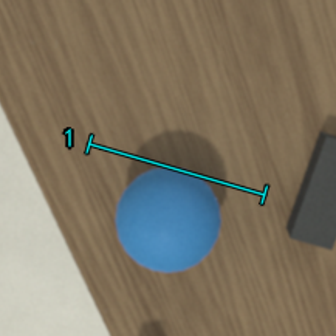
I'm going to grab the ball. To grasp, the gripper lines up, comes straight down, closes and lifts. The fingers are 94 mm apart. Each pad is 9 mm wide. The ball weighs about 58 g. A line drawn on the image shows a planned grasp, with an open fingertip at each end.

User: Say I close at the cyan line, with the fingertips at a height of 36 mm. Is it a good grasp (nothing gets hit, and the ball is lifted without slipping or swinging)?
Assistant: No.
